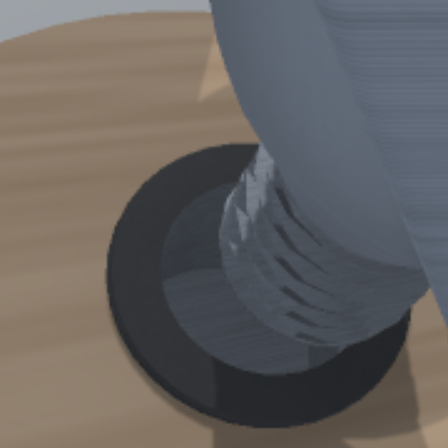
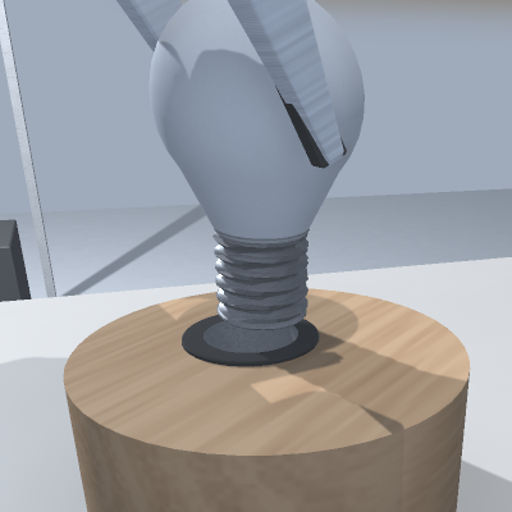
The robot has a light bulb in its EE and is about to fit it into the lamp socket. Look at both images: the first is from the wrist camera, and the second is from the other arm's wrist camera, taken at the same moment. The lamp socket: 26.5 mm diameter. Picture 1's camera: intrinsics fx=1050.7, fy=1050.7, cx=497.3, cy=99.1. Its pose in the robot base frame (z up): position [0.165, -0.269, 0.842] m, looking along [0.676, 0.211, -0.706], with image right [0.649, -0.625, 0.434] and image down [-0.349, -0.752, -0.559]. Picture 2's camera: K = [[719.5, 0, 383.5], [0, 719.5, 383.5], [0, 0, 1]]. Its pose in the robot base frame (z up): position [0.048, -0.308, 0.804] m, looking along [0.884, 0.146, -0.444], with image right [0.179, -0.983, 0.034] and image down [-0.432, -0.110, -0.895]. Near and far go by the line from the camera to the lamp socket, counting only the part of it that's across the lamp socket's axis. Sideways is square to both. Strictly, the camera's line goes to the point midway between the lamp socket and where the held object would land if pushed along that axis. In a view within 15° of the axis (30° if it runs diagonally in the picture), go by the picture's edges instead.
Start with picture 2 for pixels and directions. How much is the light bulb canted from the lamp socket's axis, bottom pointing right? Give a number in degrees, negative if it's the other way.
-1

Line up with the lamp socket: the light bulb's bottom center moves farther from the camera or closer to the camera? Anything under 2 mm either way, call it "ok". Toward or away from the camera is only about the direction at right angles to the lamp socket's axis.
closer

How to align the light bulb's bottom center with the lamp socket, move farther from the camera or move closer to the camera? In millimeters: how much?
closer, 3.3 mm

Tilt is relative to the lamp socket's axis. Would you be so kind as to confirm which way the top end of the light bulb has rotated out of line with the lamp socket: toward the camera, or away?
Toward

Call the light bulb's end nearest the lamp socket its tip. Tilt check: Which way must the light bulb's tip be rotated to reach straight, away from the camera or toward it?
The tip must be rotated 3° toward the camera.

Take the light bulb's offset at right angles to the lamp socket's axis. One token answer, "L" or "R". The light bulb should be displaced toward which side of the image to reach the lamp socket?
L

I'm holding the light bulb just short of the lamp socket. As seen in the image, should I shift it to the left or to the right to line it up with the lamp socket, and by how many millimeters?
To the left, 3.5 mm
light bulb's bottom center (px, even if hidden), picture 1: (319, 251)
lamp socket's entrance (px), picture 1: (270, 272)
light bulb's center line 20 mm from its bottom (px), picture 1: (375, 177)
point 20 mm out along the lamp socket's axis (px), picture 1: (321, 192)
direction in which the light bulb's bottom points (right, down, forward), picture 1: [-0.43, 0.51, 0.74]
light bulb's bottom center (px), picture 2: (262, 312)
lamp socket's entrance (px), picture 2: (251, 333)
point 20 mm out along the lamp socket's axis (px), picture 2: (247, 265)
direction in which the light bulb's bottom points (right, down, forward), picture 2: [-0.07, 0.87, 0.49]
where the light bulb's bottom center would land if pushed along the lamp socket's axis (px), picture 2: (263, 329)
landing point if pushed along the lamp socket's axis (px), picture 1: (307, 269)
